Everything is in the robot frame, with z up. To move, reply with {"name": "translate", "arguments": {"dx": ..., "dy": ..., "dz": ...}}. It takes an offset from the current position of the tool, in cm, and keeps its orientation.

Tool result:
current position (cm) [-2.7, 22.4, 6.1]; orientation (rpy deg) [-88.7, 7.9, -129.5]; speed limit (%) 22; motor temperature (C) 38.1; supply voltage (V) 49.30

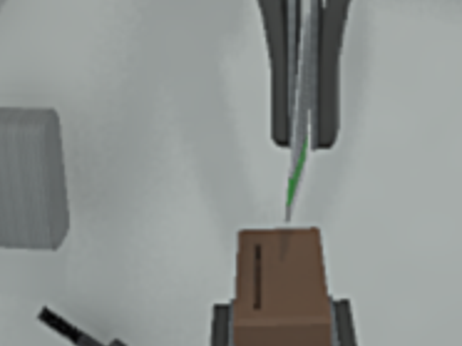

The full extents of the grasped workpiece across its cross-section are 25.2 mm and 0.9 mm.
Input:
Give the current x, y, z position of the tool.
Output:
[-2.7, 22.4, 6.1]

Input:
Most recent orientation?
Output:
[-88.7, 7.9, -129.5]

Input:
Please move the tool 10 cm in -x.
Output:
{"name": "translate", "arguments": {"dx": -10.0, "dy": 0.0, "dz": 0.0}}
